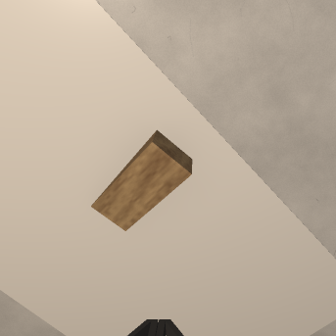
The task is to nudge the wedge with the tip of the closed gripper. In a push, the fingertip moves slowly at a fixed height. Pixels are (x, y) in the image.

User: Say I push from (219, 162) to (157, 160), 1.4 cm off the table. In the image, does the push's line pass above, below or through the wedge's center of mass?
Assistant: Above it

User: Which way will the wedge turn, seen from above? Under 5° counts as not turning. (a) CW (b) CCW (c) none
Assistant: b
